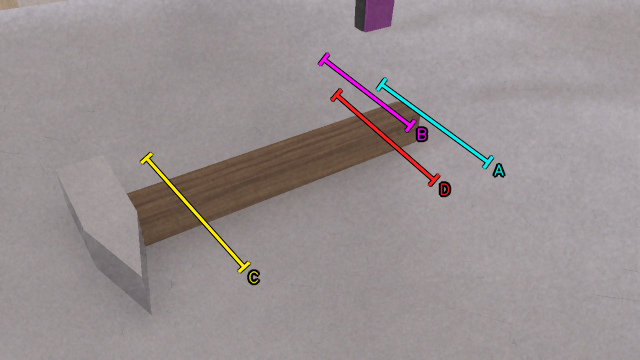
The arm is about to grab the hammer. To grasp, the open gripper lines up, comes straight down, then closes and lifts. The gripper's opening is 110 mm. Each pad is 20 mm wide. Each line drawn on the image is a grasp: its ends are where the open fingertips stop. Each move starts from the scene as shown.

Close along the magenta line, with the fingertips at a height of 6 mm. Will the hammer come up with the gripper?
No

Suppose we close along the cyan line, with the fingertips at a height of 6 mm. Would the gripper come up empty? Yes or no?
Yes

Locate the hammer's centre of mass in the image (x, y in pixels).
(129, 213)
